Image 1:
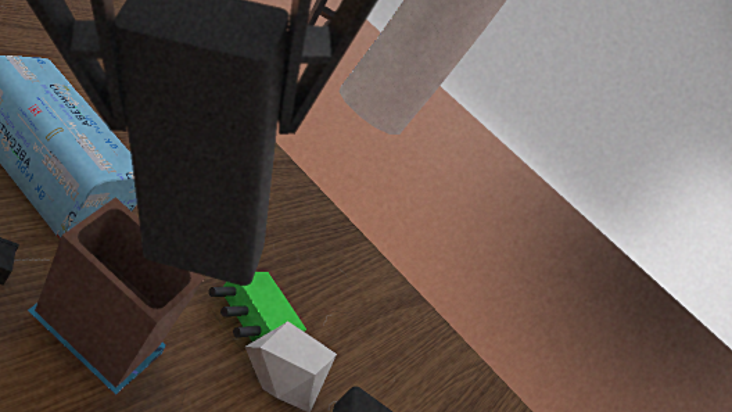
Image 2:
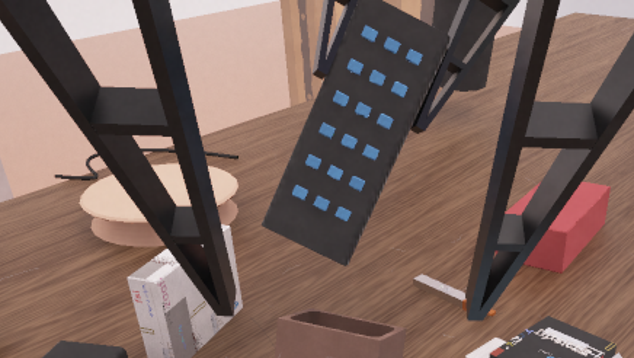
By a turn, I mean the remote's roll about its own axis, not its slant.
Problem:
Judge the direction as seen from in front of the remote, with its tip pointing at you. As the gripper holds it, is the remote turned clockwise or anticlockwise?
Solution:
anticlockwise
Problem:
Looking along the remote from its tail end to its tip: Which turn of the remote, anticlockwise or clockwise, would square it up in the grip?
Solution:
anticlockwise
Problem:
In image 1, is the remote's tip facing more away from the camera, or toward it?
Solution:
away
